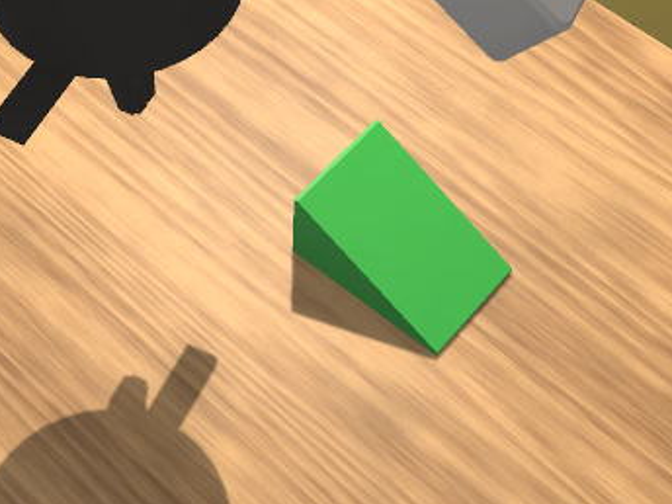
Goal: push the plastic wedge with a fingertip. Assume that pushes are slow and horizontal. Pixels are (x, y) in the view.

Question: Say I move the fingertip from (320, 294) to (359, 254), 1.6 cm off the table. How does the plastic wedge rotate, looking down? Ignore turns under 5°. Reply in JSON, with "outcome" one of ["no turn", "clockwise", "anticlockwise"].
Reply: {"outcome": "no turn"}
